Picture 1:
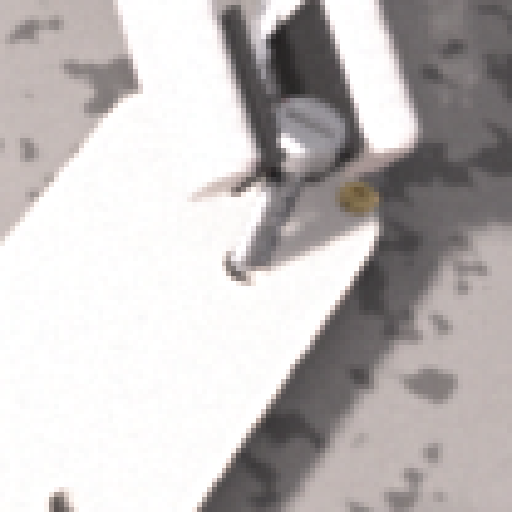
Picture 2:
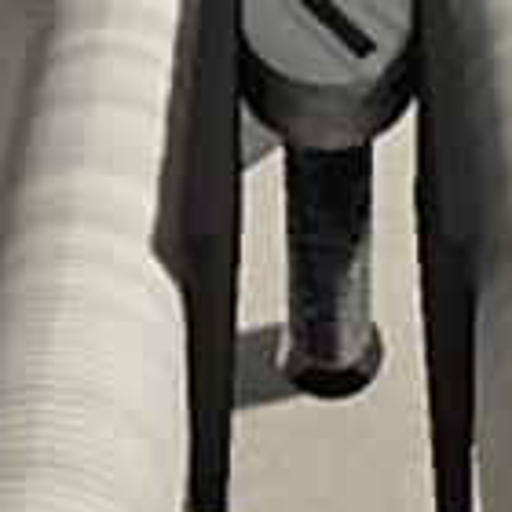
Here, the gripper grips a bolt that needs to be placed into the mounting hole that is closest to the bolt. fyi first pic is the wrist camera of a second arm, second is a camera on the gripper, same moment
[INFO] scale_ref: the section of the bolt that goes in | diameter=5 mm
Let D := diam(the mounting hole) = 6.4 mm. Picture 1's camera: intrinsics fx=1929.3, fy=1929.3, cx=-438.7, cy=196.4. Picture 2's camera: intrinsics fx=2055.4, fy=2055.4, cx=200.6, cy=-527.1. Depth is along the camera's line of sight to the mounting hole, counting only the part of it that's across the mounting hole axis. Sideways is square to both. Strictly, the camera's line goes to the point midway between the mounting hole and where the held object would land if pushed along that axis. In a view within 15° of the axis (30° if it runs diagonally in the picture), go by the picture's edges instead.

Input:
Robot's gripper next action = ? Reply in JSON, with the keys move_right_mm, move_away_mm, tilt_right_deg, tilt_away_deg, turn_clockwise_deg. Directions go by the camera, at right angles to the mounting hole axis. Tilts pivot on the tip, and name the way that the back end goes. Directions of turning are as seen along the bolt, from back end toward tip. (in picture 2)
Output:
{"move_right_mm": 0.0, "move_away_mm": 0.0, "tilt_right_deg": 0, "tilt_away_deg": 0, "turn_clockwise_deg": 0}
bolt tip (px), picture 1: (249, 258)
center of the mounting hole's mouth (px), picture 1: (245, 266)
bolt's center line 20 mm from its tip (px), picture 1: (288, 172)
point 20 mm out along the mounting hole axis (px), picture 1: (283, 181)
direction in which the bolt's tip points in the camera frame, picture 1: [0.03, 0.60, 0.80]
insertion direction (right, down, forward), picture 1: [0.03, 0.60, 0.80]
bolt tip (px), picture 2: (329, 331)
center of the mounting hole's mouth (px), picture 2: (330, 348)
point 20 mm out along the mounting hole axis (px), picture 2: (328, 154)
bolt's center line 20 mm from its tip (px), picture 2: (327, 133)
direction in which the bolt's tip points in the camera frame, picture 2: [0.04, 0.79, 0.62]
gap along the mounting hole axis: 1.9 mm
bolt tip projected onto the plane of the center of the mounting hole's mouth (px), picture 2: (330, 348)
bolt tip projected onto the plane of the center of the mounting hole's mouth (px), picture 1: (245, 266)
